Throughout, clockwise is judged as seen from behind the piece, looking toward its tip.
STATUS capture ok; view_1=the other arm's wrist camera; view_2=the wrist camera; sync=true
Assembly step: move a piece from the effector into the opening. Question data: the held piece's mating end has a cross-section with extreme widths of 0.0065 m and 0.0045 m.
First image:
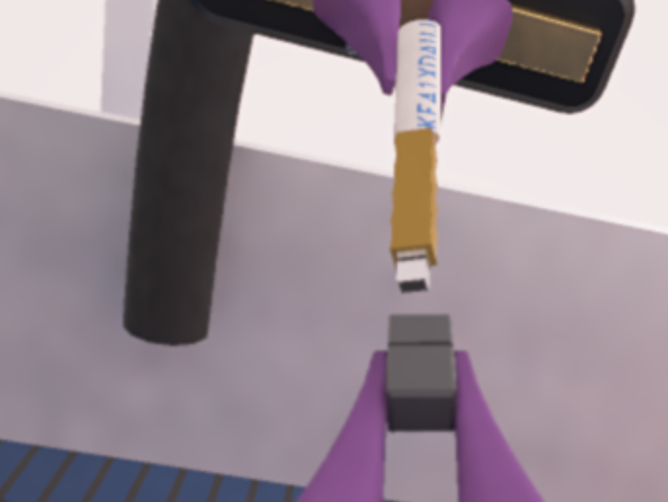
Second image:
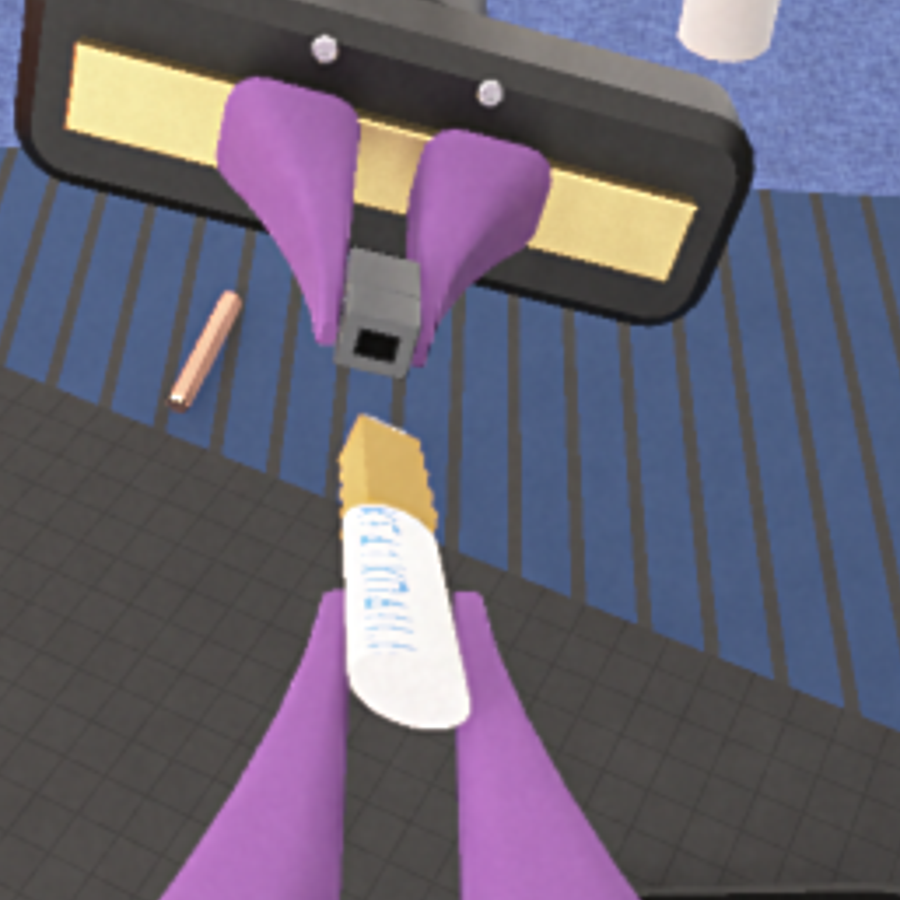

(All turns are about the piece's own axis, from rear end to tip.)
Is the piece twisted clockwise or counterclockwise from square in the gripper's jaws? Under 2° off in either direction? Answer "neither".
clockwise
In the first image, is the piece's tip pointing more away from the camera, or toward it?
toward
